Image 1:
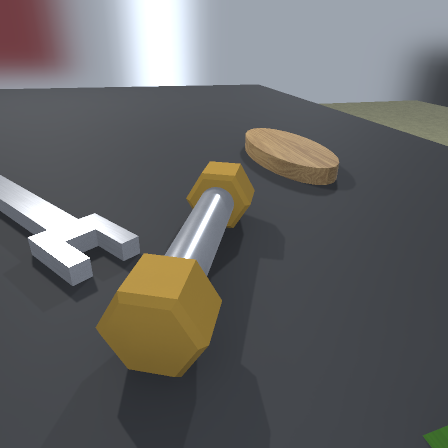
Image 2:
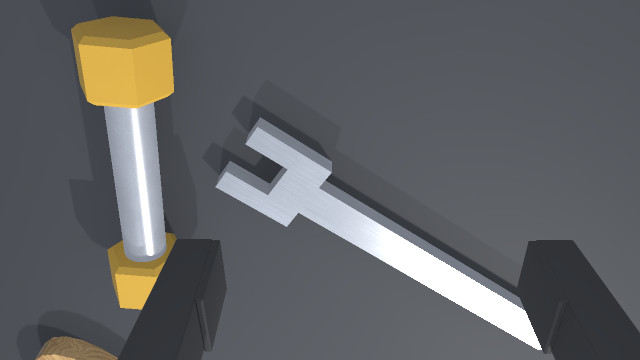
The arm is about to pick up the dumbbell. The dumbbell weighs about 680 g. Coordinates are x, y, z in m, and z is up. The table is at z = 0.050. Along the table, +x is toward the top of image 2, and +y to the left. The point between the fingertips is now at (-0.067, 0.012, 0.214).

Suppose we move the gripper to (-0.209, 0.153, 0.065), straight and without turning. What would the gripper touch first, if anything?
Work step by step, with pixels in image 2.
Path of the gripper's tip: (371, 265) to (123, 278)
Height above the table: 0.164 m to 0.015 m
After 0.240 m, a finger hits the dumbbell at (183, 269).
Answer: The dumbbell
